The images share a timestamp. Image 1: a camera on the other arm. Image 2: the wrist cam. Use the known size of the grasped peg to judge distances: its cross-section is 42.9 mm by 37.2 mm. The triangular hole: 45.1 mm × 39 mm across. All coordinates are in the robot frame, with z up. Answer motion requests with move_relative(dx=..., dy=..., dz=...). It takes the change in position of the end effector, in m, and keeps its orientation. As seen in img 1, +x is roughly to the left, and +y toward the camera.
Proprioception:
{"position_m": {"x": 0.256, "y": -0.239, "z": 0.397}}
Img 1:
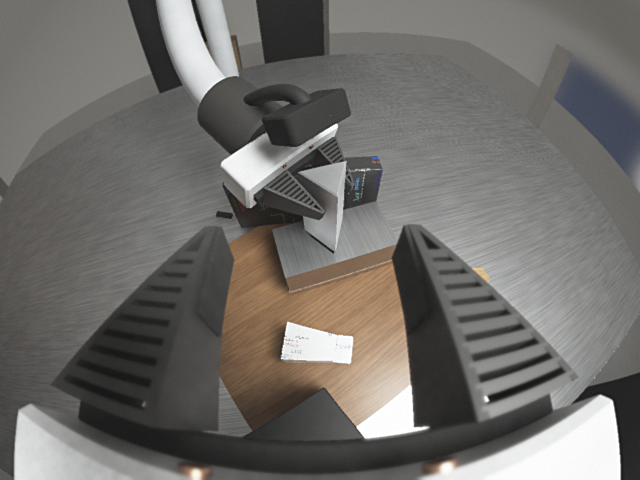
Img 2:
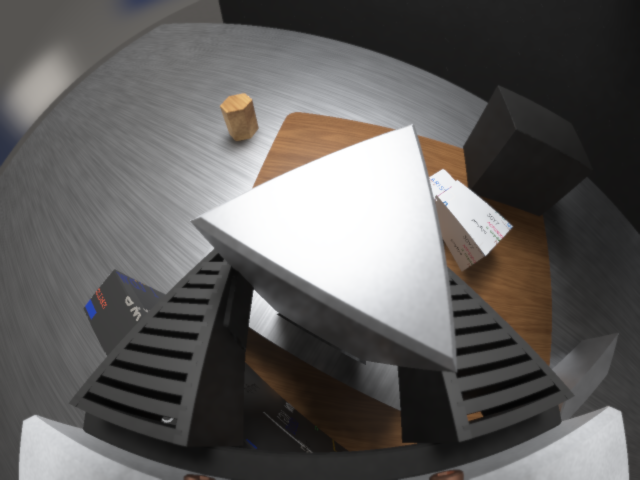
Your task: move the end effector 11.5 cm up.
move_relative(dx=0.000, dy=0.000, dz=0.115)
